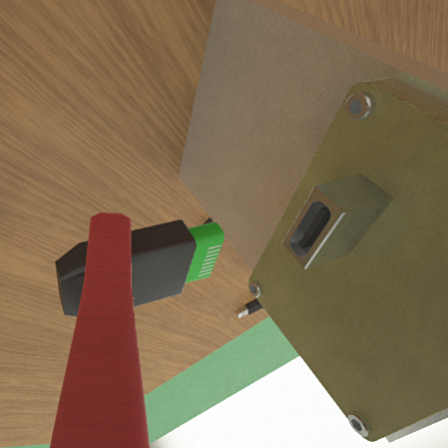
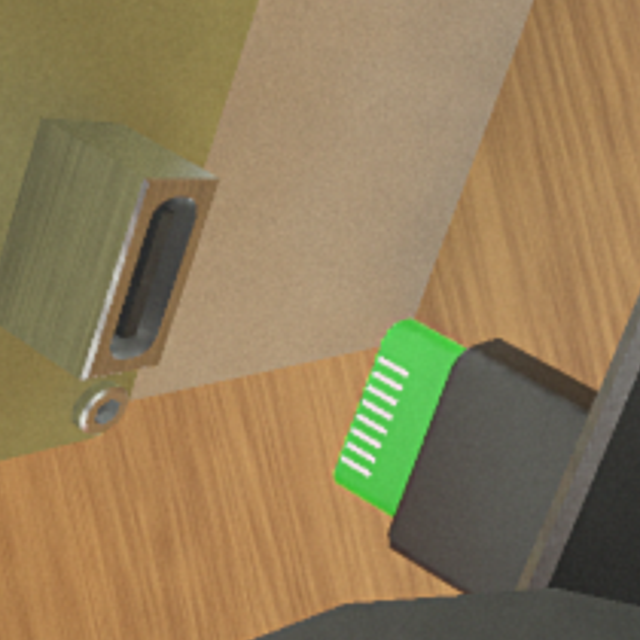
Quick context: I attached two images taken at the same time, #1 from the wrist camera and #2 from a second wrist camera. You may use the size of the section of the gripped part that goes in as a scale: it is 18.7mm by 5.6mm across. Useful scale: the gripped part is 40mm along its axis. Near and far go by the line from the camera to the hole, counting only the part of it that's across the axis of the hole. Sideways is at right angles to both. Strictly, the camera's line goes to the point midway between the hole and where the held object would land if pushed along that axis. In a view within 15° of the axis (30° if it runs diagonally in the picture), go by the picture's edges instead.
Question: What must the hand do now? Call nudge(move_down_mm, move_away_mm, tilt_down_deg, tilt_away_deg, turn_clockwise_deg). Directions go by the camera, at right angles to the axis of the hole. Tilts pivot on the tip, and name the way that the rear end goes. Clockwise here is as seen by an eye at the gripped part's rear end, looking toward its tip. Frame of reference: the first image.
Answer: nudge(2.2, -1.2, 2, -1, 0)
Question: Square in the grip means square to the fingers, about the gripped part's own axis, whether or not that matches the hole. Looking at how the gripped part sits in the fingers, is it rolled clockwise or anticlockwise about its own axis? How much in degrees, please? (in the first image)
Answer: 0°
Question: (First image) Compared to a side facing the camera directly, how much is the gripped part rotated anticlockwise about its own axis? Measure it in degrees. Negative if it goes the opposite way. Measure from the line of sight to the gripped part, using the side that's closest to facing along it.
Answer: +33
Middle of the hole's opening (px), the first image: (308, 230)
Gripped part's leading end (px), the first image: (211, 250)
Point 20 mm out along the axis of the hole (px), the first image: (246, 249)
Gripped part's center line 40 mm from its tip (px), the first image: (60, 289)
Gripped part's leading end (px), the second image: (373, 400)
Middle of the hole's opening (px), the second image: (154, 278)
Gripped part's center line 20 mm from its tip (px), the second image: (537, 495)
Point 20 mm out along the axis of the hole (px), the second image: (292, 364)
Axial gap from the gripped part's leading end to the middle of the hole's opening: 28.7 mm
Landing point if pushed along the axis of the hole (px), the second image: (172, 277)
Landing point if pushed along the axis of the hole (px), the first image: (302, 223)
